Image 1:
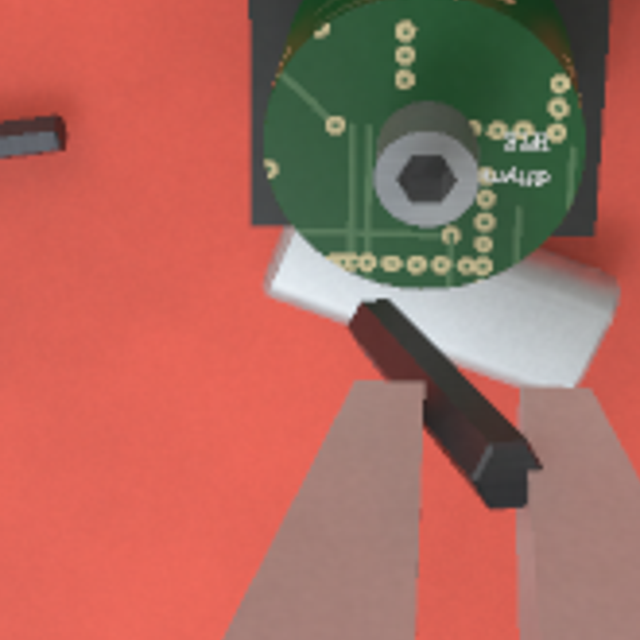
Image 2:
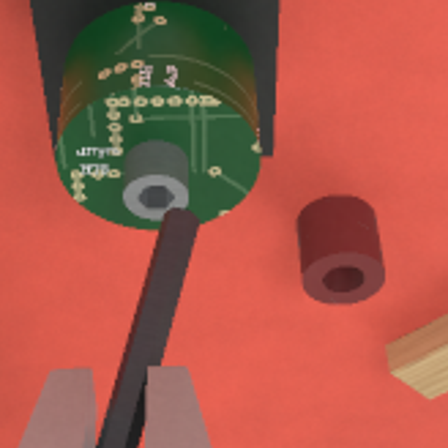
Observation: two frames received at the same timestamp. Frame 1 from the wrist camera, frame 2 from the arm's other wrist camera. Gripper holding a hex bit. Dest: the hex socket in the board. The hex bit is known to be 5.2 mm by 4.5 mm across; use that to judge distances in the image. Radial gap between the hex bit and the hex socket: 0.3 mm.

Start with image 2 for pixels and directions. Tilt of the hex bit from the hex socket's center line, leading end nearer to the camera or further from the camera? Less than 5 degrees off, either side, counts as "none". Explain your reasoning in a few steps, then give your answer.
If it were straight, the hex bit would be seen about 48° from end-on
It's seen about 65° from end-on
Its back end leans 65 - 48 = 17° further from the camera, so its leading end points nearer to the camera
So: Nearer

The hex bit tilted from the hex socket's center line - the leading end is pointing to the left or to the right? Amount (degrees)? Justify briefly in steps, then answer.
Leading end at (182, 214)
30 mm back along its center line: (124, 421)
If it were straight, that would be at (185, 399)
The difference has a component of 61.4 px to the left
At about 8.09 px/mm, that's 61.4 / 8.09 = 7.6 mm
Its back end leans asin(7.6 / 30) = 15° that way, so its leading end points to the right
So: Right, 15 degrees

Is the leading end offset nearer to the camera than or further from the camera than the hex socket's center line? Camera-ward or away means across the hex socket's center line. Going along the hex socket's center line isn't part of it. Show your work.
Image 2: leading end at (182, 214), hex socket at (156, 197)
Image 1: leading end at (374, 323), hex socket at (426, 179)
Let g be the gap along the axis, d the offset away from image 2's camera, and s the offset to the right in image 2
s ≈ 3.9 mm
In image 2 it looks 2.3 mm out along the axis: 0.73 g + 0.68 d - 0.01 s = 2.3
In image 1 it looks 13.0 mm out along the axis: 0.43 g - 0.9 d - 0.02 s = 13.0
Solving: g = 11.6 mm, d = -9.0 mm
So: Nearer

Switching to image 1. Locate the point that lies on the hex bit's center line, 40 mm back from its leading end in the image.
(509, 476)

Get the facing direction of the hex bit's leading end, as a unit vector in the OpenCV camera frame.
[-0.26, -0.07, 0.96]

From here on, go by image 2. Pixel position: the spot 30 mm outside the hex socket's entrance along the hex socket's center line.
(154, 362)

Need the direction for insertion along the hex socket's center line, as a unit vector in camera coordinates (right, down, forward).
[-0.02, -0.72, 0.69]

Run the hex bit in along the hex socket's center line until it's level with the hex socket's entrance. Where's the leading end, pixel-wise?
(182, 155)

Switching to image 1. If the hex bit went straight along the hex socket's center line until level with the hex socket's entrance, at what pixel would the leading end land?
(380, 261)

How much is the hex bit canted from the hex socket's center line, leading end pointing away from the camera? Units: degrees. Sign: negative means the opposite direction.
17

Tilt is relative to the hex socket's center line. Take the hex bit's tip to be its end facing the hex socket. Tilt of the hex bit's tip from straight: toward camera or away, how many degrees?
Away, 17°
